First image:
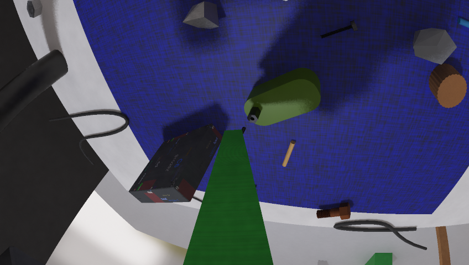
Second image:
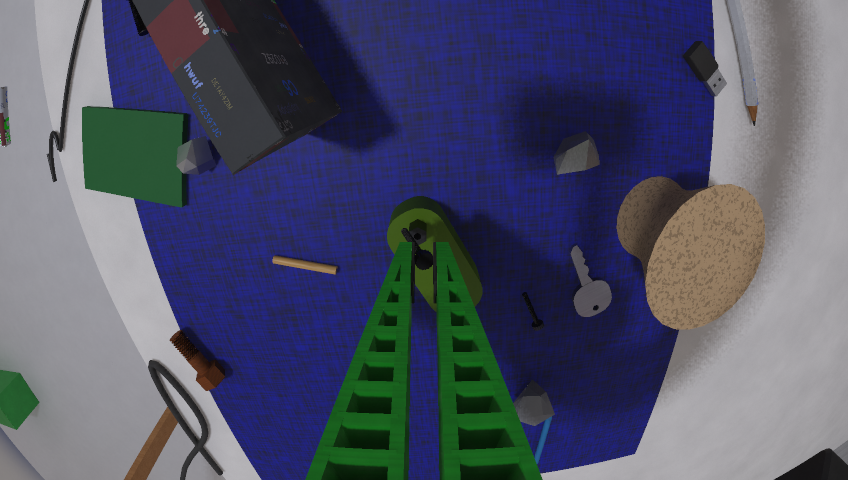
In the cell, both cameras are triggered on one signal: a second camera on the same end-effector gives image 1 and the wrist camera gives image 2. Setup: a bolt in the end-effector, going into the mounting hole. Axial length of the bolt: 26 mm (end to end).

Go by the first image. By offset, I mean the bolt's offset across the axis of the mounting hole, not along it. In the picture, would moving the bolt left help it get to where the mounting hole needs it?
No

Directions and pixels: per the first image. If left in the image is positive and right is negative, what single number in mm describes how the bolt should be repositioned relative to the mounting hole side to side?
-3 mm

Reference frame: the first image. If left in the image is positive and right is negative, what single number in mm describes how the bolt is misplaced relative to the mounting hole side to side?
+3 mm

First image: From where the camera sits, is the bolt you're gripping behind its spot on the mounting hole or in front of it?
Behind

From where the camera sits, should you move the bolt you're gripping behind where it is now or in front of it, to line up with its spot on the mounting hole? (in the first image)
In front

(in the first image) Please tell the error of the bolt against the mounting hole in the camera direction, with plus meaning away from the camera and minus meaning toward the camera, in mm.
+7 mm

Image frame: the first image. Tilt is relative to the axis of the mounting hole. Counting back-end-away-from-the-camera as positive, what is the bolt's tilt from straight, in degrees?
-20 degrees

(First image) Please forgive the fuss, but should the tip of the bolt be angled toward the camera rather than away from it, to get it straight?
Yes
